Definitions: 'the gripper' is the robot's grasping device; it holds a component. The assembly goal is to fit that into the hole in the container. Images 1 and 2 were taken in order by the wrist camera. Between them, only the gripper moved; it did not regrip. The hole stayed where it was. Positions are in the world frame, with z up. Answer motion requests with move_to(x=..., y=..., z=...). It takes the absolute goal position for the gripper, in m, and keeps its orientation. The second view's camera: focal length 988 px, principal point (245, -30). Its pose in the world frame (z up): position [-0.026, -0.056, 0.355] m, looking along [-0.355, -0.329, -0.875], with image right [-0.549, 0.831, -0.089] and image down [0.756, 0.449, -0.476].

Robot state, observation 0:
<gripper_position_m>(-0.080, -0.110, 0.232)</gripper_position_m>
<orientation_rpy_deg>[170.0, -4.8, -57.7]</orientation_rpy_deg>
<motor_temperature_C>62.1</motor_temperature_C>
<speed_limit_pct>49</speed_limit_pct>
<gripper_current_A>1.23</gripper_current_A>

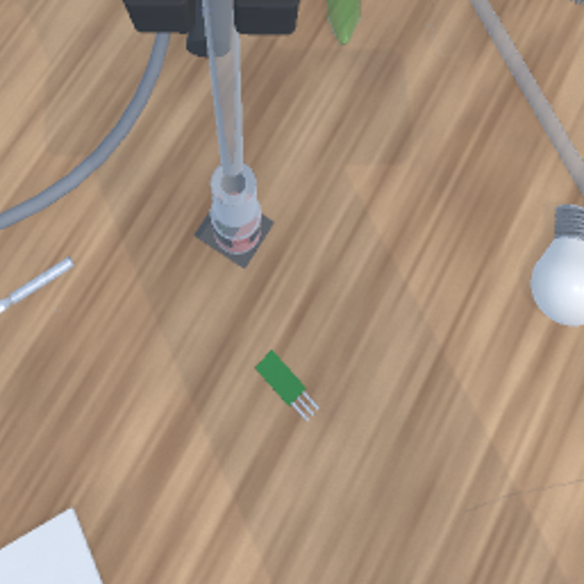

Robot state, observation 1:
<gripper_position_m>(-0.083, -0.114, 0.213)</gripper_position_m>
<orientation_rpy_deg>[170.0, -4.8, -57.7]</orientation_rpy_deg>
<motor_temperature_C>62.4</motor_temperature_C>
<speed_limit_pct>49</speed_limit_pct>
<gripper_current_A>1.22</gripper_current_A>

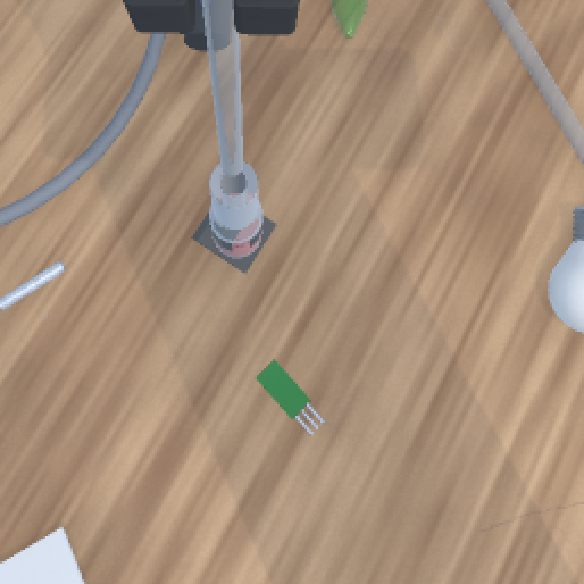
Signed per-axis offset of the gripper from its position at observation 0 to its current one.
(-0.003, -0.004, -0.019)

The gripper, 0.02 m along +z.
move_to(x=-0.083, y=-0.114, z=0.233)

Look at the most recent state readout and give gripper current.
1.22 A
